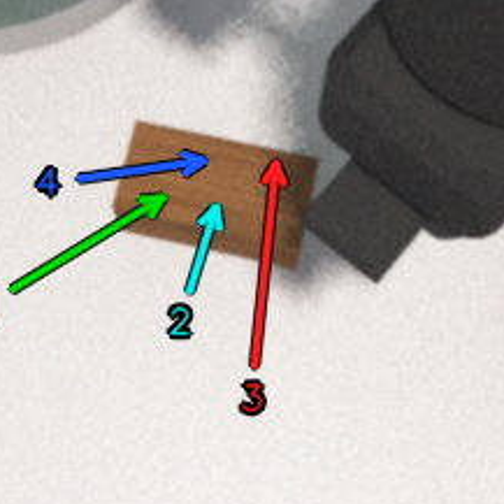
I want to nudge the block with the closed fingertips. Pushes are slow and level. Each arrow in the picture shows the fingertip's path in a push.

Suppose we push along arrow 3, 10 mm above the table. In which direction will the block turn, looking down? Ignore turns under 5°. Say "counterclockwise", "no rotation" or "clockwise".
counterclockwise

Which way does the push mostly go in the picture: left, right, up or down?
up
